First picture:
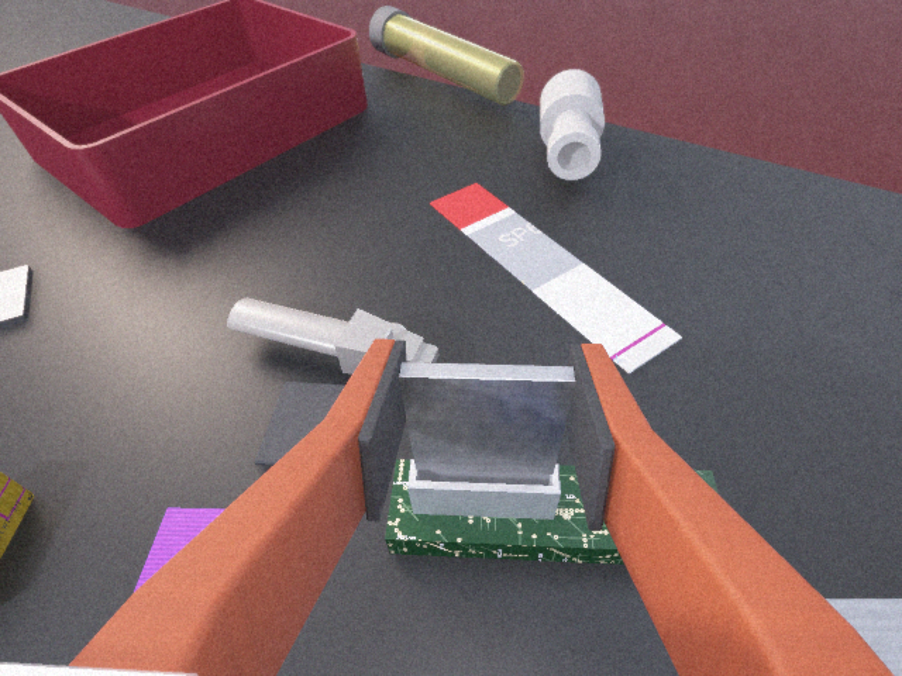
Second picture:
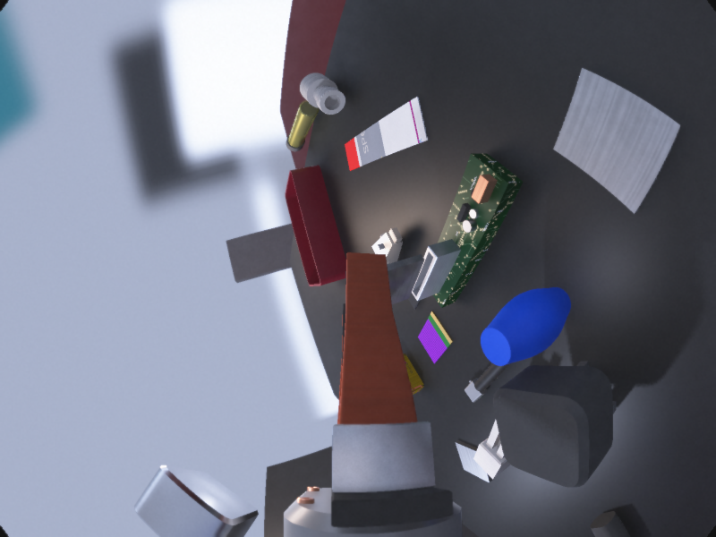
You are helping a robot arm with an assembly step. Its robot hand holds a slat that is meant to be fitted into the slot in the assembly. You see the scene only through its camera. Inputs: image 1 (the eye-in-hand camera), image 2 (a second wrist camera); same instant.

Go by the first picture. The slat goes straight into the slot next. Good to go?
Yes. It's lined up and straight, so guide it straight in.
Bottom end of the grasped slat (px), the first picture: (484, 465)
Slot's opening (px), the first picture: (483, 475)
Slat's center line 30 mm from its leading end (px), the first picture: (486, 391)
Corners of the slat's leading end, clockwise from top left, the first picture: (417, 456), (552, 461), (553, 475), (415, 469)
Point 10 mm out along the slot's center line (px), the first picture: (484, 454)
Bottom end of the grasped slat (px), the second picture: (414, 278)
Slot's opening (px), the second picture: (422, 275)
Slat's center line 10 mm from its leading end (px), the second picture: (398, 283)
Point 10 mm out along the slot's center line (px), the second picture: (405, 281)
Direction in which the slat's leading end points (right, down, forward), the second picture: [0.91, -0.27, 0.32]
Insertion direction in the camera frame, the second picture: [0.91, -0.27, 0.32]
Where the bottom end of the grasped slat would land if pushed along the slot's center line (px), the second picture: (421, 275)
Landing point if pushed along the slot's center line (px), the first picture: (483, 474)
